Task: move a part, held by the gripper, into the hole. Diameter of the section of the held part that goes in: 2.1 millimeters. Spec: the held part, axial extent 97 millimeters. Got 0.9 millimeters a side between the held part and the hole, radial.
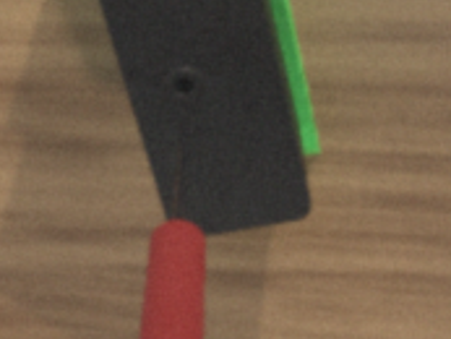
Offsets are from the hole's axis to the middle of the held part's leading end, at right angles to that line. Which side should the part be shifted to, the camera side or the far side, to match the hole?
The camera side, 1 mm.

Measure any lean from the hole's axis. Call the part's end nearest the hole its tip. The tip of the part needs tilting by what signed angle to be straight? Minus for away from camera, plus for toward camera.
+2°
